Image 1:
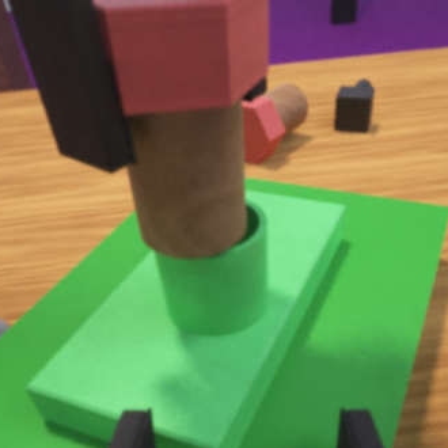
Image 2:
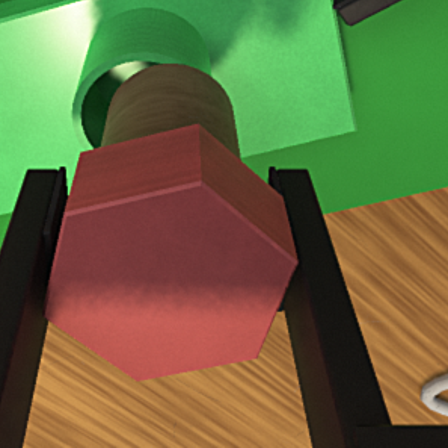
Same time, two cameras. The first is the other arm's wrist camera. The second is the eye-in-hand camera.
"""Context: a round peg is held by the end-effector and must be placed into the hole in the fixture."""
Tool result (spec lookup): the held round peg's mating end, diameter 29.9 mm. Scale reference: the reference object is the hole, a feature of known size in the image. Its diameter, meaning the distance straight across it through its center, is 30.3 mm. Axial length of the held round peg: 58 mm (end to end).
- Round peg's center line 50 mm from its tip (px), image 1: (170, 29)
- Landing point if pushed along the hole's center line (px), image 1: (194, 234)
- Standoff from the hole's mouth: 0.5 mm
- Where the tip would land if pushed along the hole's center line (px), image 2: (171, 116)

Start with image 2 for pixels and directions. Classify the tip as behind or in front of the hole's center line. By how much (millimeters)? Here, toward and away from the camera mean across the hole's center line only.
In front, 0.8 mm

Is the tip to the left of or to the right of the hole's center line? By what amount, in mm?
Right, 6.5 mm

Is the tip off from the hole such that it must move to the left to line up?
Yes

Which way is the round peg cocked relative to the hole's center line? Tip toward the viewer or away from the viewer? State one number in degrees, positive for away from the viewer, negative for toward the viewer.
1
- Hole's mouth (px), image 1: (208, 223)
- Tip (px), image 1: (194, 232)
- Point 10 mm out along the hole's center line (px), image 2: (142, 140)
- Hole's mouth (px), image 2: (144, 118)
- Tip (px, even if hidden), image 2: (171, 117)
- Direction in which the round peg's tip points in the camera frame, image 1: [0.03, 0.70, 0.71]
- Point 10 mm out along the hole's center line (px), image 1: (204, 192)
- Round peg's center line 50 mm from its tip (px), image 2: (167, 258)

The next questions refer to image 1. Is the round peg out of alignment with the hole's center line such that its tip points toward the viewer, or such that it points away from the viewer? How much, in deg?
Away, 1°

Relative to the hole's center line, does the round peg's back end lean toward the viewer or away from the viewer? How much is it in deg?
Toward, 1°
